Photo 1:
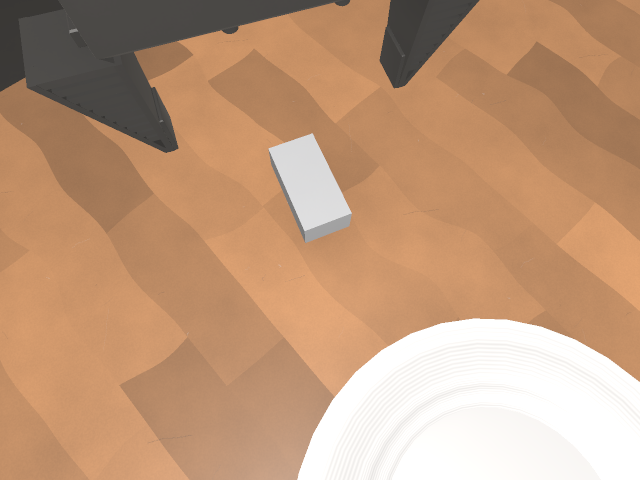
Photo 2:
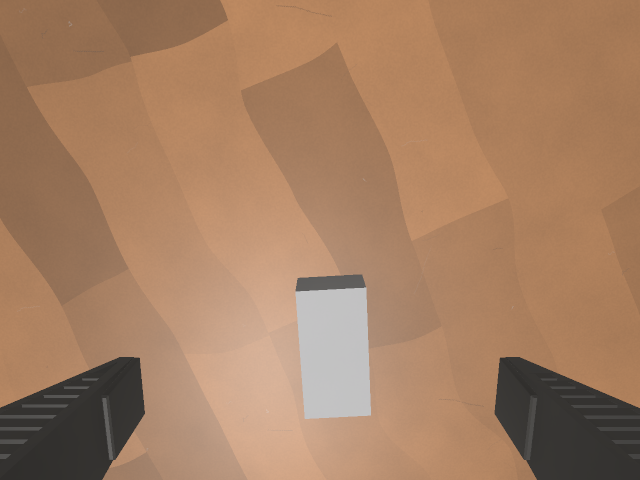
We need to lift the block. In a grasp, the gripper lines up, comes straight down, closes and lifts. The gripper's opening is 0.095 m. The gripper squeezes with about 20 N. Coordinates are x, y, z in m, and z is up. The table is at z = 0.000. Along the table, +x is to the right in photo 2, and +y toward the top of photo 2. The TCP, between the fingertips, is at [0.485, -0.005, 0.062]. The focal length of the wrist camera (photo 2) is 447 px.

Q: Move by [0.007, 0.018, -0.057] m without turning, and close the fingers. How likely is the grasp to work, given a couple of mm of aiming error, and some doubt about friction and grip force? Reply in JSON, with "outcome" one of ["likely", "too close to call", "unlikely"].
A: {"outcome": "too close to call"}

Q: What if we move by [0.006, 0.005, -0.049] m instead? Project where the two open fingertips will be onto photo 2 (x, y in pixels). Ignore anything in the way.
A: [207, 302] and [462, 302]
